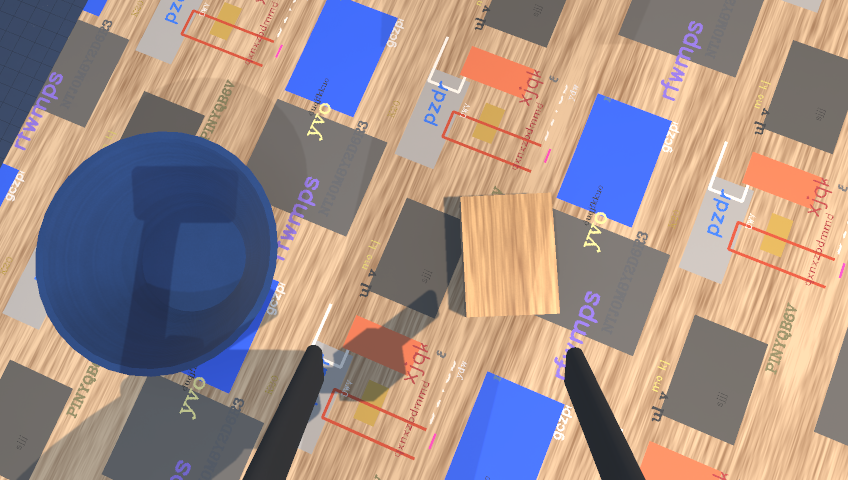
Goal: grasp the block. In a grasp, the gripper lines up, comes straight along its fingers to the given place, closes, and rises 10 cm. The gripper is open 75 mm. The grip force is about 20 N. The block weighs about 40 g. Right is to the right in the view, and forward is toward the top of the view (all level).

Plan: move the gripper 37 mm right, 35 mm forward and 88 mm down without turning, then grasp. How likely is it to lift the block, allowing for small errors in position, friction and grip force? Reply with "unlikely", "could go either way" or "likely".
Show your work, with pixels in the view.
Open fingertips: (441, 271) and (599, 272)
Their height above the table: 34 mm
Way in: clear.
Between the pads: nothing. They close 8 mm short of it.
Answer: unlikely

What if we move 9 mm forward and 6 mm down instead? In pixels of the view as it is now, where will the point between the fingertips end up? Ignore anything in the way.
(443, 333)

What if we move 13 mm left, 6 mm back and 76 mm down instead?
(414, 361)

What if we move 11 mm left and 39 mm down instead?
(415, 354)

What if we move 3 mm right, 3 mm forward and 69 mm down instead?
(450, 341)
